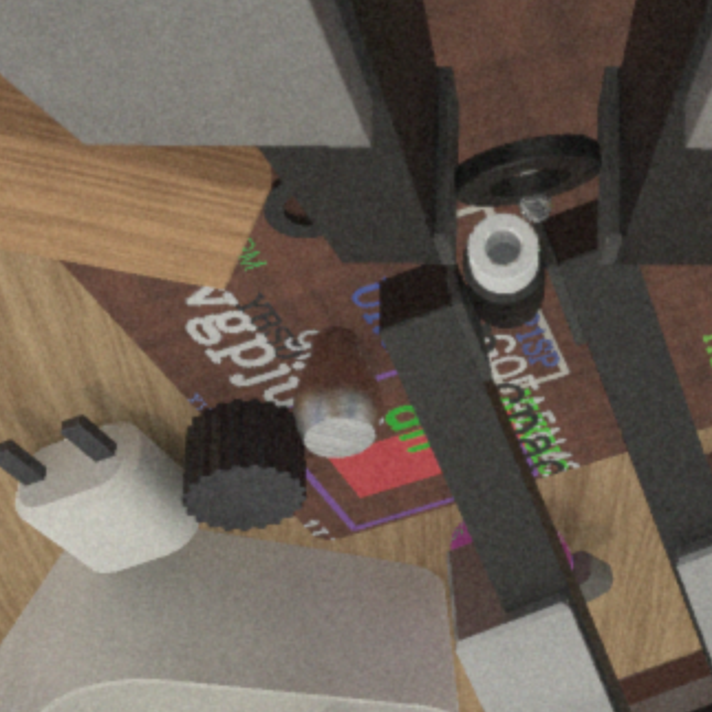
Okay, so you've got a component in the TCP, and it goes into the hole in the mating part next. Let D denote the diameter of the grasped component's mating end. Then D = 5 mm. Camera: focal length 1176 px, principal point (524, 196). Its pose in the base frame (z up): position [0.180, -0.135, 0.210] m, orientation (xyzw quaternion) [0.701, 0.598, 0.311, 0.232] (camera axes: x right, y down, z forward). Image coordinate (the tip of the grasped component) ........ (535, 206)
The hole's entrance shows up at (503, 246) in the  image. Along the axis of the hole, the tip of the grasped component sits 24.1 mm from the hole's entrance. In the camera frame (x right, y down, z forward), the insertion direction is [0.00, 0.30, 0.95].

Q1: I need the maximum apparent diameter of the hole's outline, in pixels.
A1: 36
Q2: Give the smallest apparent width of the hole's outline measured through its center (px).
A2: 35
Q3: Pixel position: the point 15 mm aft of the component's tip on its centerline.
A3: (529, 180)
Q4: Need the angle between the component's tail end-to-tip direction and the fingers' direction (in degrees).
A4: 4
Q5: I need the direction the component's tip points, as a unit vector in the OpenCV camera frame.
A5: [0.07, 0.25, 0.97]
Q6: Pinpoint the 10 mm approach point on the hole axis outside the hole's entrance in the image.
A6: (501, 230)
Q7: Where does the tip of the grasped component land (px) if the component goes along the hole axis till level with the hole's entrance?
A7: (534, 247)
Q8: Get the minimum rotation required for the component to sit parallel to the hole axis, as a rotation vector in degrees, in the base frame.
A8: [-2, -2, -4]
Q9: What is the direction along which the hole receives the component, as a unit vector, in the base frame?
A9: [0.89, -0.01, -0.46]
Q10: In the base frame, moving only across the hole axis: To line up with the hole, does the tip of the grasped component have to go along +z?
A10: No
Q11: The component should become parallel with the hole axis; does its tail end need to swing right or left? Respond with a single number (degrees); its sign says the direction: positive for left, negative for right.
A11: -4
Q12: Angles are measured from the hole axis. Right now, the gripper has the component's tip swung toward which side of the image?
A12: Right
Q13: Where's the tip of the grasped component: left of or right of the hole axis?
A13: Right
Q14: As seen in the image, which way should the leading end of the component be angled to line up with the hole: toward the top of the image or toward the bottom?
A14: bottom
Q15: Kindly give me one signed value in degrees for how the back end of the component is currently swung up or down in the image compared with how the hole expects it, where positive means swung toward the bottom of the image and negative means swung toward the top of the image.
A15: +3°
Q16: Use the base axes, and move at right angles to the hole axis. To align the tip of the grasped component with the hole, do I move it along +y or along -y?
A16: -y
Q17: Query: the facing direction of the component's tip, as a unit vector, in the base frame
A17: [0.87, 0.06, -0.49]
